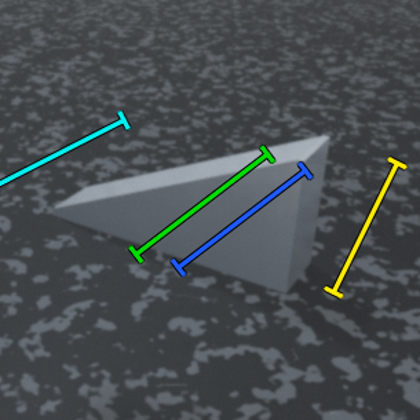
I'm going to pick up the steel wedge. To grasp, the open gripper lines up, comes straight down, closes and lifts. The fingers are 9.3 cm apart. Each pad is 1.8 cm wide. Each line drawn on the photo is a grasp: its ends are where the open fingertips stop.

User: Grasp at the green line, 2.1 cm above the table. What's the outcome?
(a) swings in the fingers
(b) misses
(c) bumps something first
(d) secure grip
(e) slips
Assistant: d
